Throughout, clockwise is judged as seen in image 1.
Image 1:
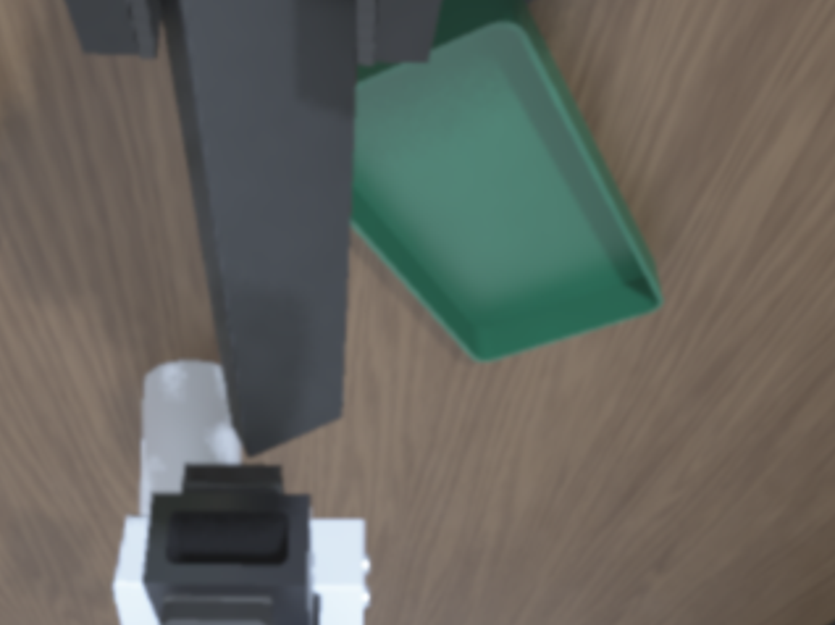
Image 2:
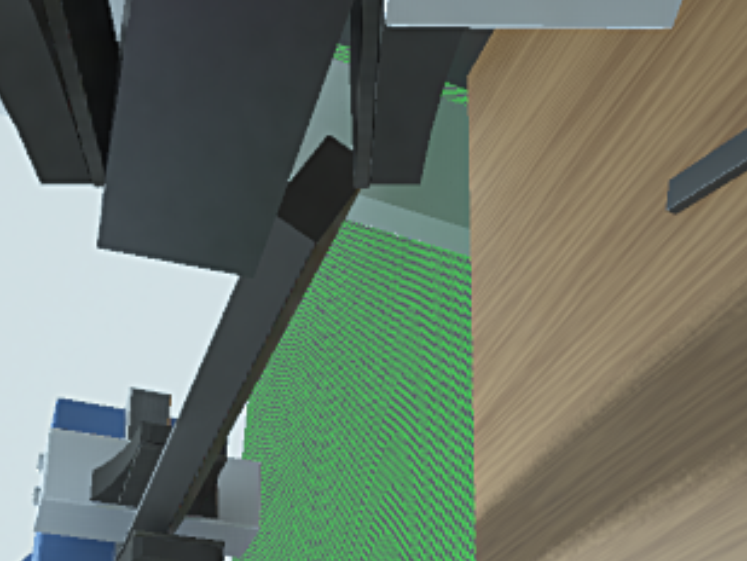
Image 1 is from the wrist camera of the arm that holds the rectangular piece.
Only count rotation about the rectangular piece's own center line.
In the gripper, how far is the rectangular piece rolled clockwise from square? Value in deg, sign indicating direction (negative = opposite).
-27.7

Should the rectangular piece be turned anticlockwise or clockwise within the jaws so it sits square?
Clockwise
